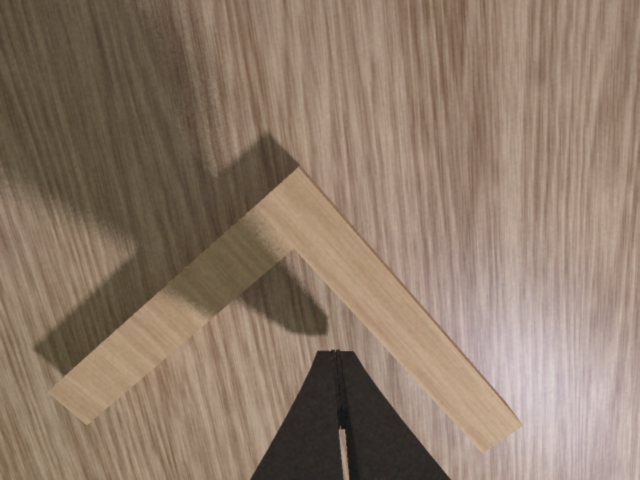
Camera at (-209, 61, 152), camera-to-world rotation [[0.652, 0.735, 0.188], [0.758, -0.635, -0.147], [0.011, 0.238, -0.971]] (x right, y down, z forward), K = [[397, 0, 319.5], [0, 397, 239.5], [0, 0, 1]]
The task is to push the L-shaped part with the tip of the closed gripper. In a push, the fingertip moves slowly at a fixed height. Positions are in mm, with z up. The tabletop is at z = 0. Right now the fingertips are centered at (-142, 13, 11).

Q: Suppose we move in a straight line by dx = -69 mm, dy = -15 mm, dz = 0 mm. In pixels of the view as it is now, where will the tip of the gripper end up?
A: (183, 256)

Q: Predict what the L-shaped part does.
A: It slides along with almost no turn.

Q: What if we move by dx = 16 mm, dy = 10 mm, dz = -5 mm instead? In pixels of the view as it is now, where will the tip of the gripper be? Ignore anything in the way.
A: (379, 363)
